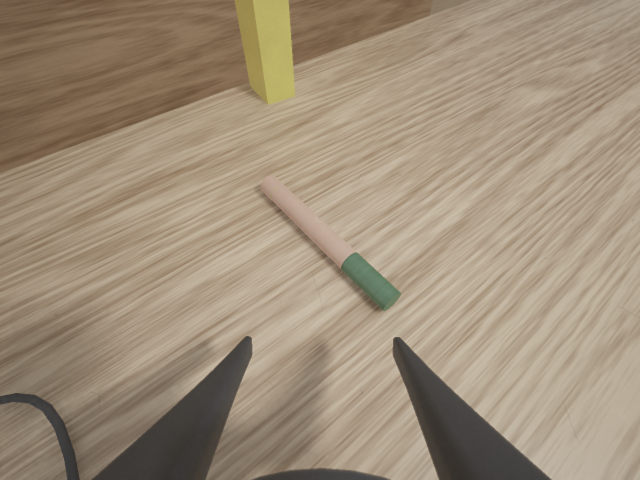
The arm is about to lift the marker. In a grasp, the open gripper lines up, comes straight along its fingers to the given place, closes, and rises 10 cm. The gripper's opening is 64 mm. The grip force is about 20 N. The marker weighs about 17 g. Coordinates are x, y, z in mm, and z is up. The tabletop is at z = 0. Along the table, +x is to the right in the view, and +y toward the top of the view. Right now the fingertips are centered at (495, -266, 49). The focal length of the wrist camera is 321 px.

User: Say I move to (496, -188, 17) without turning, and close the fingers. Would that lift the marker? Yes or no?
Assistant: No

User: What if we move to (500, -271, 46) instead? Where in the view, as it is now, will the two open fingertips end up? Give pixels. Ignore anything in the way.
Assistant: (261, 359) and (402, 359)

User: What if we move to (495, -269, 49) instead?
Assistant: (251, 351) and (393, 351)

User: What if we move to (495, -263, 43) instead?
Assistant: (255, 342) and (389, 343)

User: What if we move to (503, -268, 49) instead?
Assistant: (267, 349) and (409, 350)

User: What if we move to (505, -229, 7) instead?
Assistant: (287, 309) and (388, 309)

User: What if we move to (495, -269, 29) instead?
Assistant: (258, 365) and (386, 365)

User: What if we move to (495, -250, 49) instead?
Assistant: (256, 312) and (388, 312)
